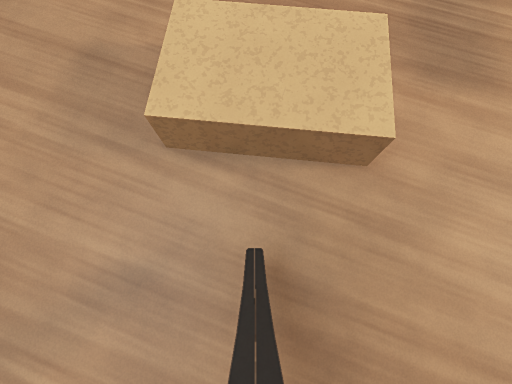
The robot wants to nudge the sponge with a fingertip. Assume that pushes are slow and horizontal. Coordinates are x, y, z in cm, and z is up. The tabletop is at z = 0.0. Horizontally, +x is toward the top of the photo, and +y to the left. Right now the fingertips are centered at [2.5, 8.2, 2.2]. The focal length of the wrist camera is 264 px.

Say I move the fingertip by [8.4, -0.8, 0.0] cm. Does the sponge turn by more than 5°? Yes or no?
No

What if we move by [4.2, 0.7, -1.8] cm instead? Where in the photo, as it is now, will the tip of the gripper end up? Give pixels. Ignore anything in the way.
[240, 167]

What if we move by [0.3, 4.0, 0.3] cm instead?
[148, 242]
